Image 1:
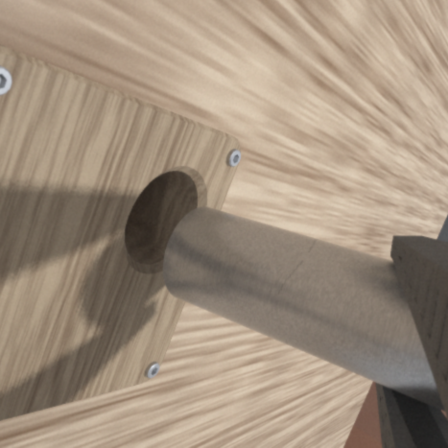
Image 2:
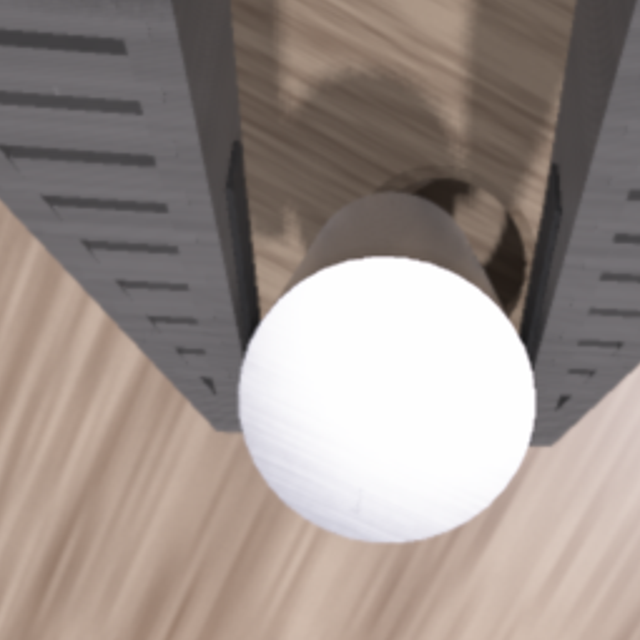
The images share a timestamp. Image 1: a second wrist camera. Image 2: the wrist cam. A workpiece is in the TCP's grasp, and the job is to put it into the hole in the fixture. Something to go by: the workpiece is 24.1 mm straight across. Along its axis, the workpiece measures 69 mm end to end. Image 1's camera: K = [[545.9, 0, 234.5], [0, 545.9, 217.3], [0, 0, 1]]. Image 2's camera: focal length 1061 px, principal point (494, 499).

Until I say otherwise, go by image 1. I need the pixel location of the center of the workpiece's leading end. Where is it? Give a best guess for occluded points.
(195, 253)
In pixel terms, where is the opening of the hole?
(168, 221)
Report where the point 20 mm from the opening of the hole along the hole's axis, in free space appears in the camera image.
(229, 253)
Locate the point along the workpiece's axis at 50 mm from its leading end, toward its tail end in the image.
(386, 321)
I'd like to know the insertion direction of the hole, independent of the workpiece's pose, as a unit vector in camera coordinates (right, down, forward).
[-0.77, -0.38, 0.51]
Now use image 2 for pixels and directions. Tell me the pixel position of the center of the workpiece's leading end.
(393, 279)
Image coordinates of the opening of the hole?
(440, 267)
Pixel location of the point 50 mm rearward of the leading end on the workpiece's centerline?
(390, 357)
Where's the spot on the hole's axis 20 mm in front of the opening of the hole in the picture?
(425, 280)
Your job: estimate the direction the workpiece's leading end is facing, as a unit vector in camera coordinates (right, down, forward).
[-0.08, -0.35, 0.93]
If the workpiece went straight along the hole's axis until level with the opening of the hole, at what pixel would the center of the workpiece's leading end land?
(401, 274)
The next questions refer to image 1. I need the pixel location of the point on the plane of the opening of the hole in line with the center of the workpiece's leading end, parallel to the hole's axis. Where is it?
(170, 239)
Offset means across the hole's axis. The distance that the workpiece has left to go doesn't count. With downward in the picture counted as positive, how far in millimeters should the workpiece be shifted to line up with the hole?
-3.8 mm
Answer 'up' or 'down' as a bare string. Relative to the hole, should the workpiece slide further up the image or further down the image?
up
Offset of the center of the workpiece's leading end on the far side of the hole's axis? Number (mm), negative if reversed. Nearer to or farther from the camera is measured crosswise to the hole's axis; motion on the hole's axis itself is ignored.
4.7
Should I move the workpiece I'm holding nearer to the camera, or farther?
I should move it nearer.
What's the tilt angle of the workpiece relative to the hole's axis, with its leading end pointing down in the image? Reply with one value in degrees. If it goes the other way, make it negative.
8
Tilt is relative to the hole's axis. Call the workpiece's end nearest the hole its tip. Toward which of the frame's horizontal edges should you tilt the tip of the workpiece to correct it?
Toward the top edge
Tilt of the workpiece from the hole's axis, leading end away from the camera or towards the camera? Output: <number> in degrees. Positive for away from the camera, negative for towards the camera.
3
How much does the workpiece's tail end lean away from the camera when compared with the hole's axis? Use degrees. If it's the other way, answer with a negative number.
-3
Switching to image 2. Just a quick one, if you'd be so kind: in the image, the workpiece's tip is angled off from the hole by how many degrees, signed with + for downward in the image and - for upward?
-3°
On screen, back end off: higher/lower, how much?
Lower, 3°
